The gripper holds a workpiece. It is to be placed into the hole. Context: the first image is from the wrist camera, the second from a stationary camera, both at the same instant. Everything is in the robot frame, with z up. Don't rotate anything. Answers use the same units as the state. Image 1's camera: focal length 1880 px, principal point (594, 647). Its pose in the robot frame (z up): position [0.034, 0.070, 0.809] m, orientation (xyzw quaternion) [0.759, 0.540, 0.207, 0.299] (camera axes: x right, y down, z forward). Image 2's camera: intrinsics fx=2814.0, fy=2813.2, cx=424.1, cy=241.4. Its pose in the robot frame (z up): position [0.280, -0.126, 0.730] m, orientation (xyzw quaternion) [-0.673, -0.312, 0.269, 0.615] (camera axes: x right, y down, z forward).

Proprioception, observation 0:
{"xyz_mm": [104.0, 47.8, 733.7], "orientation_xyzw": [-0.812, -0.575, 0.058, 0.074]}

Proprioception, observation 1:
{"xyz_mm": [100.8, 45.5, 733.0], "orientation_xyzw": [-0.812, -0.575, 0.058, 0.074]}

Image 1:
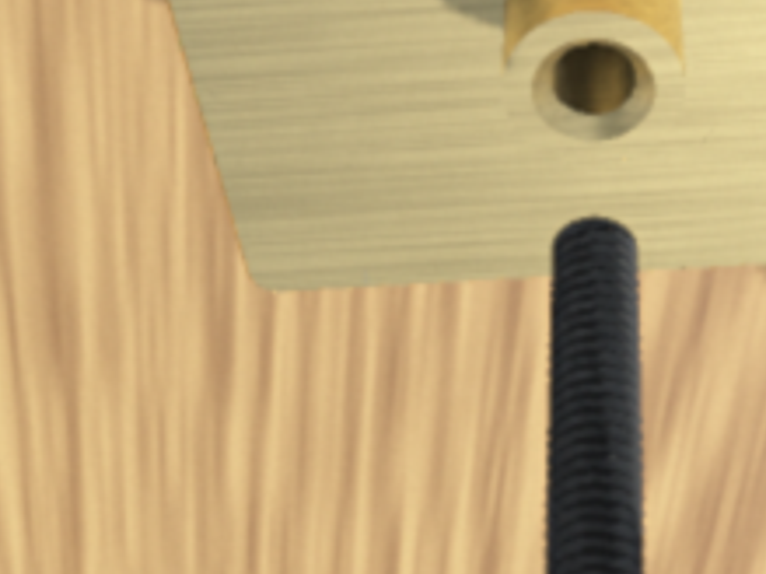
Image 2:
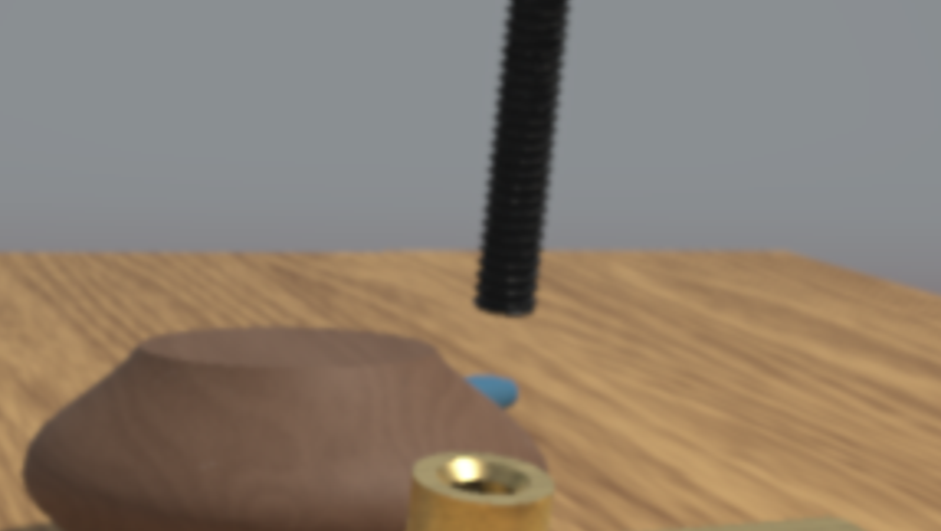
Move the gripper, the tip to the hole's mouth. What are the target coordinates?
[97.7, 46.3, 716.9]
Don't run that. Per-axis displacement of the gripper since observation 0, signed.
[-3.2, -2.3, -0.7]
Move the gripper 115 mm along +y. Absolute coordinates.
[100.8, 160.5, 733.0]
